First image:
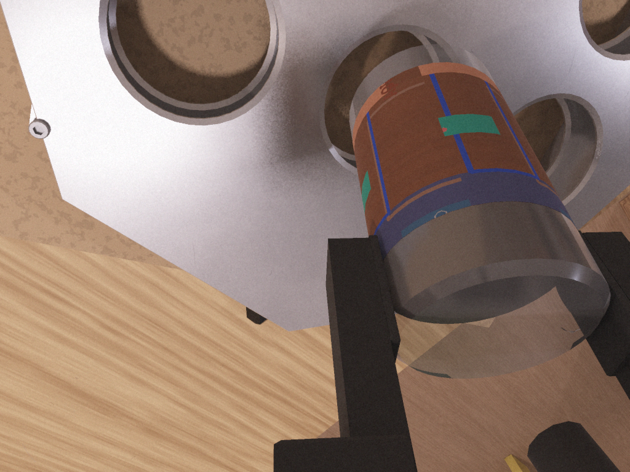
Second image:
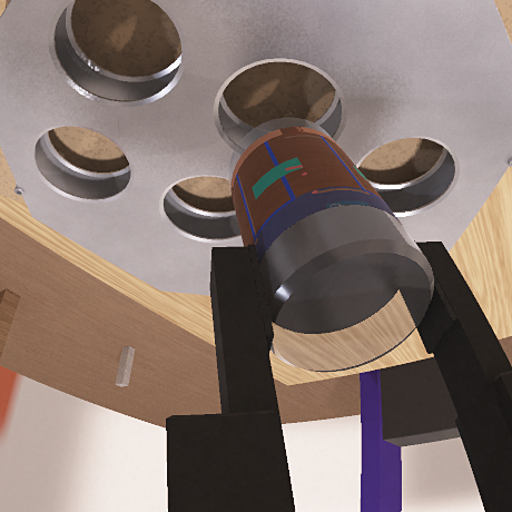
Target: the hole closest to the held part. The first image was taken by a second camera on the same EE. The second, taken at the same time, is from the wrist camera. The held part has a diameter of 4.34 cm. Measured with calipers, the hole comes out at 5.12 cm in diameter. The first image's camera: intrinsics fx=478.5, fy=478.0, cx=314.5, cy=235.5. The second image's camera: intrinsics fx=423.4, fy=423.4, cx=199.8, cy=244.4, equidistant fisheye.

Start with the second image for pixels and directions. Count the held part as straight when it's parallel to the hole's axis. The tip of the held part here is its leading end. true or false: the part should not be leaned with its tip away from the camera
true
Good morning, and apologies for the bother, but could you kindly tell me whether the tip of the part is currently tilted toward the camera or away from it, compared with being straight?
Away
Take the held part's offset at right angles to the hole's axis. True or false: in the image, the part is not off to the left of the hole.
True
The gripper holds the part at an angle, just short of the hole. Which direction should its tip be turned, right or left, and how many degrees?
Right, 12 degrees
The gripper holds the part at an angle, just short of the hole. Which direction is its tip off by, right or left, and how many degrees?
Left, 12 degrees
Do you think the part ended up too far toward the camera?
No
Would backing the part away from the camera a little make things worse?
Yes
